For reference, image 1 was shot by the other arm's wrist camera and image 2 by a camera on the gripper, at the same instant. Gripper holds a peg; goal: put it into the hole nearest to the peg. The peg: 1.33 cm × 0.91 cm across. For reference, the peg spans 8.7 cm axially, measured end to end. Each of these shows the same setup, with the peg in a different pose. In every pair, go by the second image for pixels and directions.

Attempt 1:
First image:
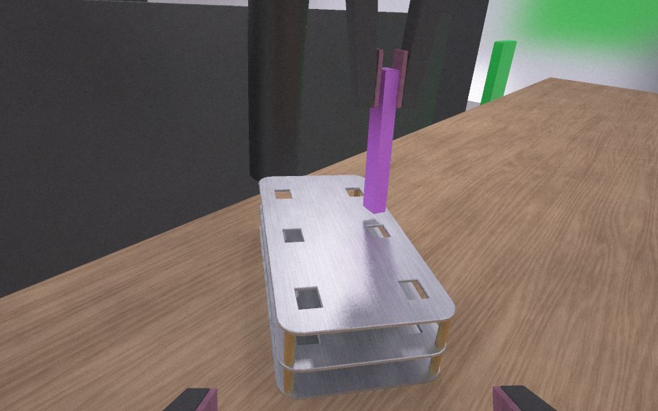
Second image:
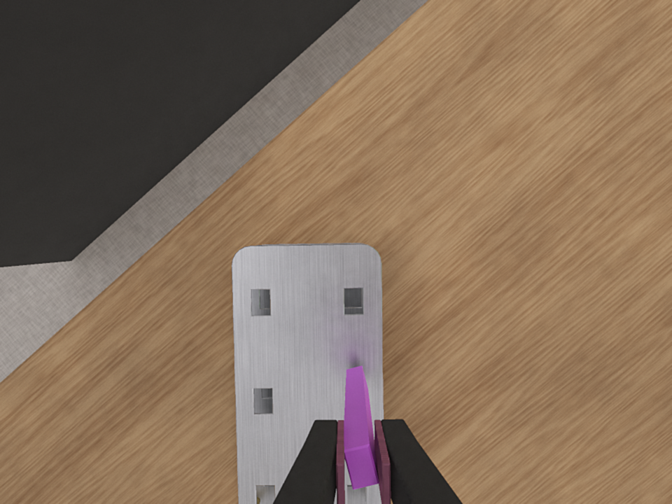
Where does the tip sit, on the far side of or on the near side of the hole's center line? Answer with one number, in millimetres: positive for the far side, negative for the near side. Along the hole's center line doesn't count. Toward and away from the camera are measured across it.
-15.5
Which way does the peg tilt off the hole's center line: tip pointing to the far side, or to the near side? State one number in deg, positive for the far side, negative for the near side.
2
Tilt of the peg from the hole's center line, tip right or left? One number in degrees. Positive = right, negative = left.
1
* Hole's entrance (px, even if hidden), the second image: [355, 400]

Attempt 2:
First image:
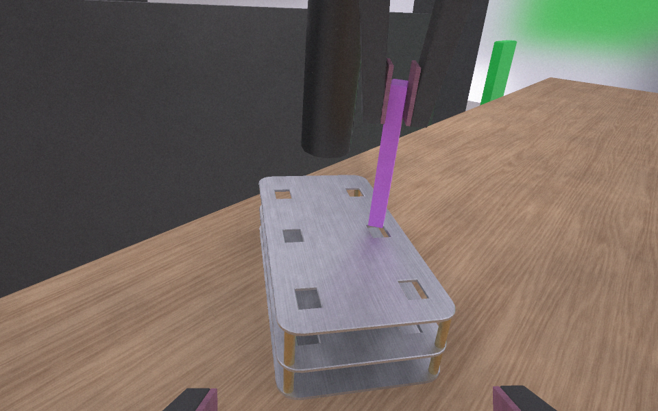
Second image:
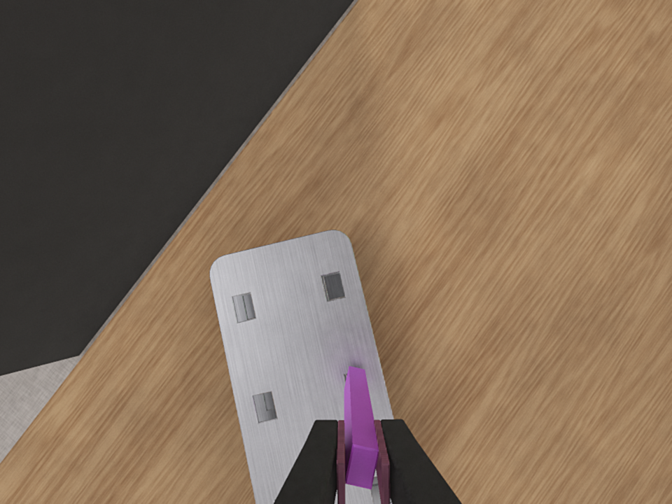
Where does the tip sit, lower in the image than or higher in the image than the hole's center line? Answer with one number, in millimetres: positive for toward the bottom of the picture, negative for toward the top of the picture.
-4.8
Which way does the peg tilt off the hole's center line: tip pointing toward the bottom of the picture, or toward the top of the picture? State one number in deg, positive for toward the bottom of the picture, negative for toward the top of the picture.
-5
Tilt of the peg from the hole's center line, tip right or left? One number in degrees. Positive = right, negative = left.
-1
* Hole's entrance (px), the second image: [356, 386]

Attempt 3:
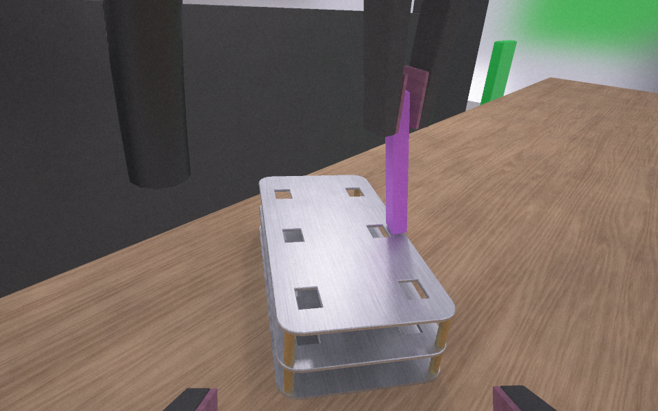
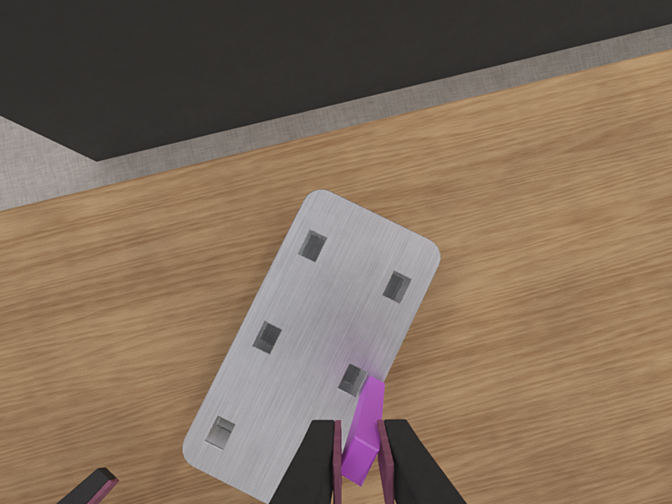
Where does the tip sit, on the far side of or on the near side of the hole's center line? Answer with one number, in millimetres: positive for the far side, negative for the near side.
7.5
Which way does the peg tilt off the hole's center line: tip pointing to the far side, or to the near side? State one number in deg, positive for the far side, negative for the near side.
4
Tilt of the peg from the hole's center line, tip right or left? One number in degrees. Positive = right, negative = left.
8
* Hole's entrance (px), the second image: [352, 380]
